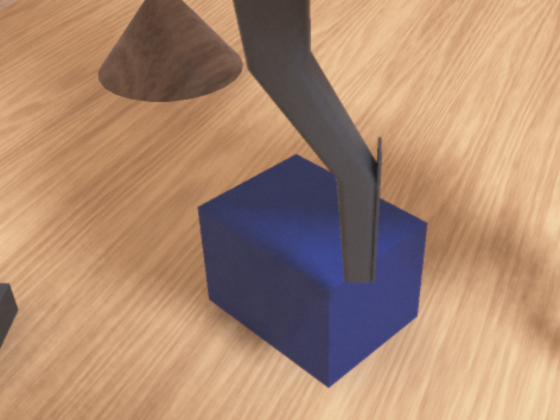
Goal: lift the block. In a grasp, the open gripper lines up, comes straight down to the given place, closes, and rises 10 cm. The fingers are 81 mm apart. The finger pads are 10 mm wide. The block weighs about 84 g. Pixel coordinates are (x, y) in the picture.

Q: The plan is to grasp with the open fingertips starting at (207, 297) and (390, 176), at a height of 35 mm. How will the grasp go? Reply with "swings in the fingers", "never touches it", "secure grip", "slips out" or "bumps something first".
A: secure grip
